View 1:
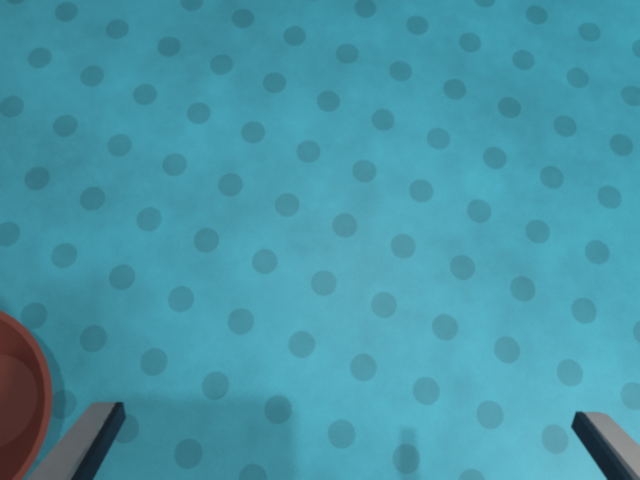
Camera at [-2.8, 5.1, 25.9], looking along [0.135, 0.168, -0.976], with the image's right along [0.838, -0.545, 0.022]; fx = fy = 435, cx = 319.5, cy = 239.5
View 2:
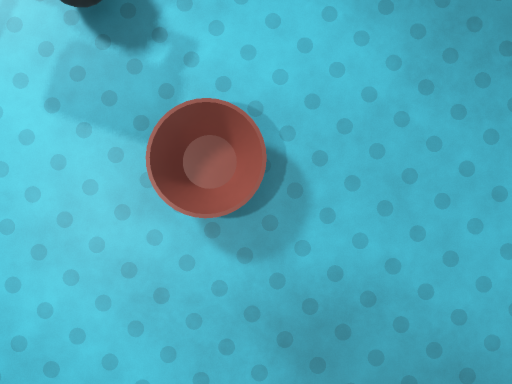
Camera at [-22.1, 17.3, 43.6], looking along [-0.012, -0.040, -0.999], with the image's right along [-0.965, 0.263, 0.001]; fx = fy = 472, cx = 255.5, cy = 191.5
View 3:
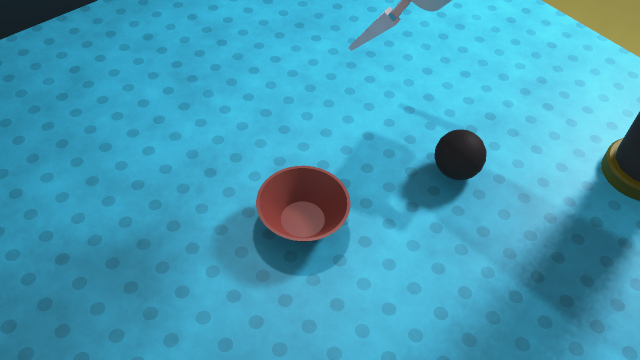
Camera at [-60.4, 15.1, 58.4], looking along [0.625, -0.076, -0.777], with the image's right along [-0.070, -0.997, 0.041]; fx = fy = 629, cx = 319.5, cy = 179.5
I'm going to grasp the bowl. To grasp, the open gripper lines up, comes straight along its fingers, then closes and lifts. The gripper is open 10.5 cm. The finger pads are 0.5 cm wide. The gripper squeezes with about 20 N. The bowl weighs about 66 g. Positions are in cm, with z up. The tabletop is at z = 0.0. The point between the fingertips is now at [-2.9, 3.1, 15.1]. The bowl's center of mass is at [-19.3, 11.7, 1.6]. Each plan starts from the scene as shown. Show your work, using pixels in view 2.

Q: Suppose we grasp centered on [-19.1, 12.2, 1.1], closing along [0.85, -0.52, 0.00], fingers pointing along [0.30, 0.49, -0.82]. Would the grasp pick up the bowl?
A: Open fingertips: [152, 149] and [264, 182]
Their height above the table: 1.1 cm
Way in: clear.
The fingers overlap it by 3.2 cm from their tips.
Width at the pads: 9.6 cm
Once gripped, the pads press on it about 10° from head-on.
Weight: about 66 g
Center of mass: [208, 160]
The pads can hold that.
Answer: Yes.

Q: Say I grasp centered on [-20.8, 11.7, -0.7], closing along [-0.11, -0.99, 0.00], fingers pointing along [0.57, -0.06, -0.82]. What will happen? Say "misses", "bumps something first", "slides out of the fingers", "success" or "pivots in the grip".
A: Open fingertips: [217, 104] and [234, 214]
Their height above the table: -0.7 cm
Way in: a finger hits the table at [241, 213].
Answer: bumps something first

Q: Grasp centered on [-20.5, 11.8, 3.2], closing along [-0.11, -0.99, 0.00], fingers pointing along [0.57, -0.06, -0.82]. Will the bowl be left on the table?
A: Open fingertips: [210, 95] and [229, 215]
Their height above the table: 3.2 cm
Way in: clear.
The fingers overlap it by 0.7 cm from their tips.
Width at the pads: 9.7 cm
Once gripped, the pads press on it about 10° from head-on.
Weight: about 66 g
Center of mass: [208, 160]
The pads can hold that.
Answer: No

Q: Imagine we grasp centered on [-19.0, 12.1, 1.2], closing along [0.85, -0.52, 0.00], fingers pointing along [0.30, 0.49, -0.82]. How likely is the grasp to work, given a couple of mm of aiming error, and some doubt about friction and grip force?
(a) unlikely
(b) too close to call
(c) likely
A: Open fingertips: [151, 148] and [262, 181]
Their height above the table: 1.2 cm
Way in: clear.
The fingers overlap it by 3.1 cm from their tips.
Width at the pads: 9.6 cm
Once gripped, the pads press on it about 10° from head-on.
Weight: about 66 g
Center of mass: [208, 160]
The pads can hold that.
Answer: c
